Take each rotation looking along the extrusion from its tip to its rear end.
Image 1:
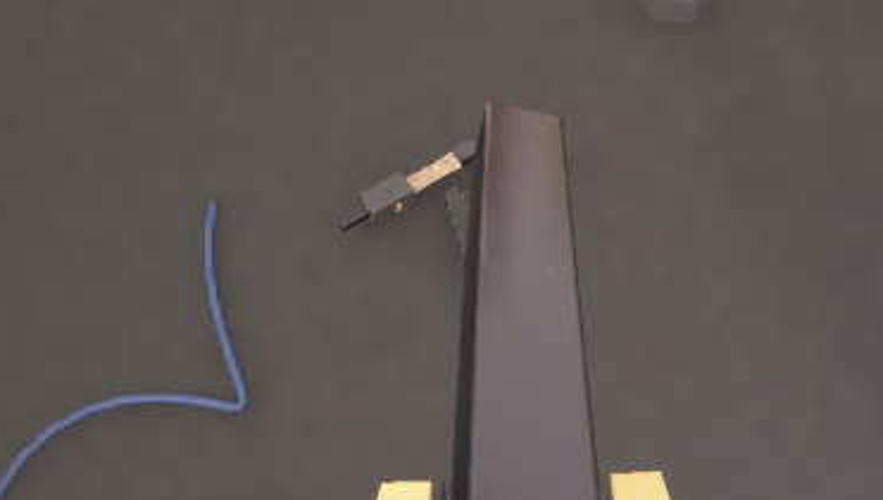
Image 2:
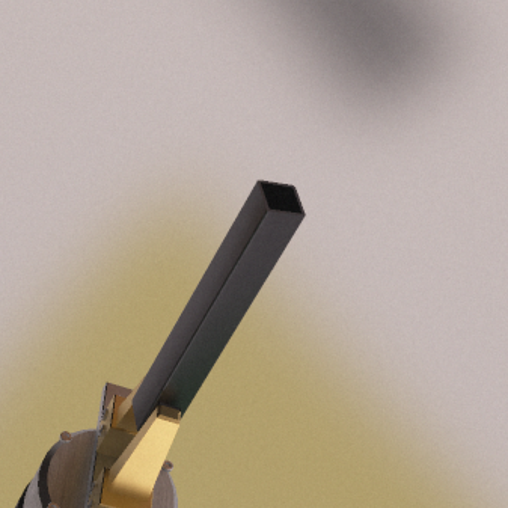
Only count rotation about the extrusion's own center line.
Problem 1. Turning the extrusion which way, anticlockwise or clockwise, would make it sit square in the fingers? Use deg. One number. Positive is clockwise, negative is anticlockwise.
15
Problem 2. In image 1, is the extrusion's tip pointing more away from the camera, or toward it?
Away
